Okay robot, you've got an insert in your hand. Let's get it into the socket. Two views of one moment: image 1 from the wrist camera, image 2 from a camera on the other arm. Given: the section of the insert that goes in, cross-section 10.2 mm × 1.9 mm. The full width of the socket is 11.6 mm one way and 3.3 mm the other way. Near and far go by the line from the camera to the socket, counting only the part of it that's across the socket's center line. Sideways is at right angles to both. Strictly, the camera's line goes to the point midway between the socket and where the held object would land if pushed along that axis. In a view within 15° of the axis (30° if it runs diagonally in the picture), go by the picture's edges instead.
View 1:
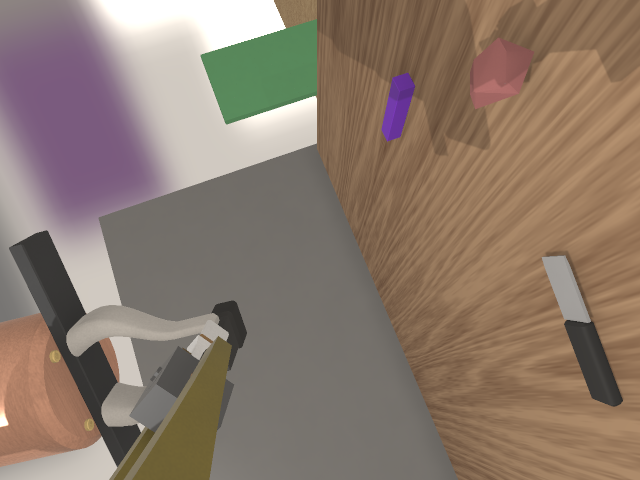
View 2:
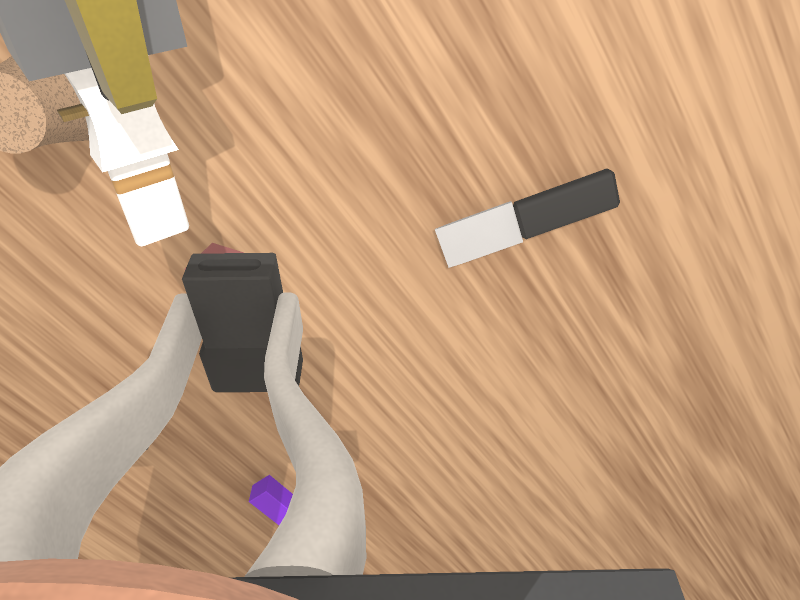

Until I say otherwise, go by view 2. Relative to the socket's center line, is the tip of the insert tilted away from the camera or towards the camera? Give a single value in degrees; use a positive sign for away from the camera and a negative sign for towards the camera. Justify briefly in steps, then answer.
Tip at (163, 235)
20 mm back along its center line: (129, 138)
If it were straight, that would be at (129, 138)
The difference has a component of 0.0 px away from the camera
At about 2.66 px/mm, that's 0.0 / 2.66 = 0.0 mm
Its back end leans asin(0.0 / 20) = 0° that way
Answer: 0
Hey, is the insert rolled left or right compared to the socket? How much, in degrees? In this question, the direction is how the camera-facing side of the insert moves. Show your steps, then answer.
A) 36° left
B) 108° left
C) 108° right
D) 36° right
Across its tip, its midline runs from (138, 244) to (187, 227)
Matched to the socket, that would run from (138, 236) to (188, 235)
So it's rolled about 36° right
Answer: D
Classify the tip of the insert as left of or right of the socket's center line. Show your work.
Tip at (163, 235), socket at (229, 264)
Gap along the axis ≈ 2.4 mm
Pushed straight in, it lands at (167, 245)
Its miss has a component of 54.2 px left
Scale that way ≈ 5.57 px/mm
Offset = 54.2 / 5.57 = 9.7 mm
Answer: left
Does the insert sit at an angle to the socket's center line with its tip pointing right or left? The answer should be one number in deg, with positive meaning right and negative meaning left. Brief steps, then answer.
Tip at (163, 235)
20 mm back along its center line: (129, 138)
If it were straight, that would be at (129, 138)
The difference has a component of 0.0 px right
At about 6.45 px/mm, that's 0.0 / 6.45 = 0.0 mm
Its back end leans asin(0.0 / 20) = 0° that way
Answer: 0
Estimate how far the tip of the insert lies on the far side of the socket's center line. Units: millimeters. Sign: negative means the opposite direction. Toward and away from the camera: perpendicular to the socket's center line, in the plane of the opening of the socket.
10.7
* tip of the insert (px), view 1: (218, 327)
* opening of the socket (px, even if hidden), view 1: (215, 356)
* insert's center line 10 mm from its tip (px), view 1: (212, 340)
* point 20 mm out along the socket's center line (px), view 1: (203, 385)
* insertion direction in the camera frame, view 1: [0.02, -0.33, 0.94]
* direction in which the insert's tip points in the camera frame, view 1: [0.02, -0.33, 0.94]
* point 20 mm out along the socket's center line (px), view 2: (204, 168)
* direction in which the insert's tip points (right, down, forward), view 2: [0.00, 0.73, 0.68]
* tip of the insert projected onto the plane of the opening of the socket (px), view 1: (219, 324)
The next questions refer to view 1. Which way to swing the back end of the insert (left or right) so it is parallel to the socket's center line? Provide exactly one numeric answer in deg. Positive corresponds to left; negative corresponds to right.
0
